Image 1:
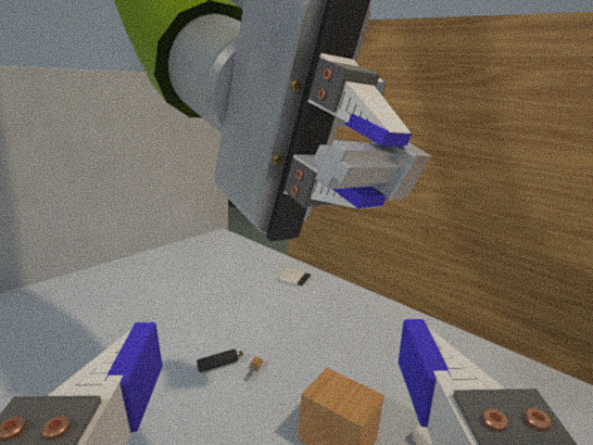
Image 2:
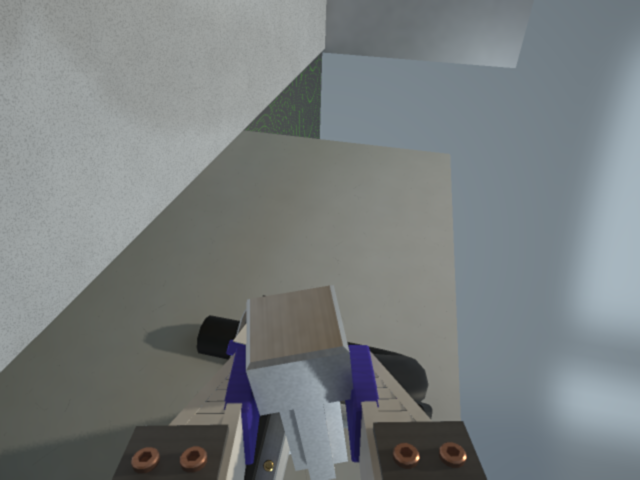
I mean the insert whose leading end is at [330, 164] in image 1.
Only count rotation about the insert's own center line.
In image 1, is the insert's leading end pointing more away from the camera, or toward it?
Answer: toward

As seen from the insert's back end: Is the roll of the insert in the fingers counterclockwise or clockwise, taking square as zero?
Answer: counterclockwise
